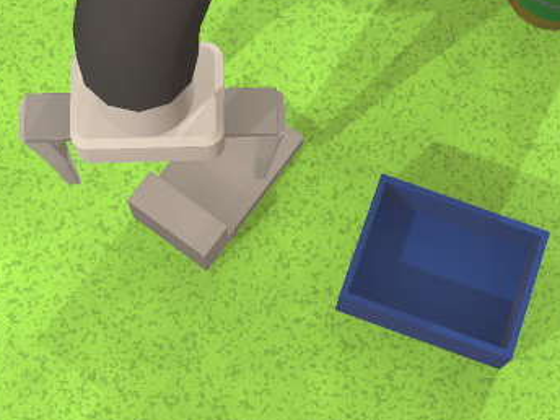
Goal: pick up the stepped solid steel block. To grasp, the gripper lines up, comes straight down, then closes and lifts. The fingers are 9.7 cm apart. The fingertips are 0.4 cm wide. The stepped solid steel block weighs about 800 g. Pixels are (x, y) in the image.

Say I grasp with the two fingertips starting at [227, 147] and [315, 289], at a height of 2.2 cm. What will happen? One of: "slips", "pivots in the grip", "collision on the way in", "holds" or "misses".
misses
